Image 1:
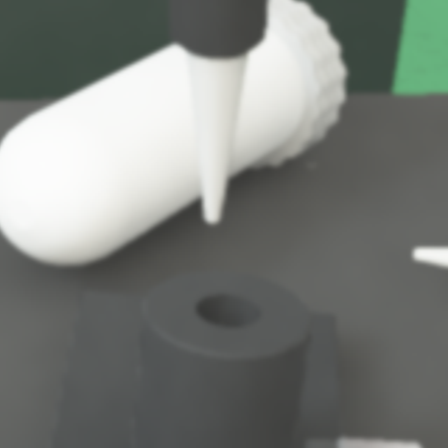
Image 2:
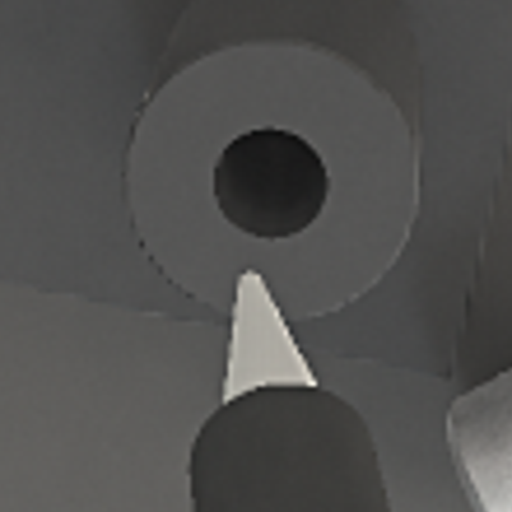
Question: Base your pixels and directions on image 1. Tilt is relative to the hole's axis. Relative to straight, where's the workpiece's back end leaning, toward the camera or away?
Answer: It's leaning toward the camera.

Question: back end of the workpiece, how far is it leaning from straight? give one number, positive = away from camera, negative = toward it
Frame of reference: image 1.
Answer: -10°

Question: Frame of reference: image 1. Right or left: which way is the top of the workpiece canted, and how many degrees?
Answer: Left, 3 degrees

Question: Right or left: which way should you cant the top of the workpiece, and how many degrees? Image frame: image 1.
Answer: Right, 3 degrees

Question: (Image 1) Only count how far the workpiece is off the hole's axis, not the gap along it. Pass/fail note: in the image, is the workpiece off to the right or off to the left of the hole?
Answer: Off to the left

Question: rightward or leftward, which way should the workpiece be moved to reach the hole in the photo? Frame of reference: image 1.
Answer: rightward
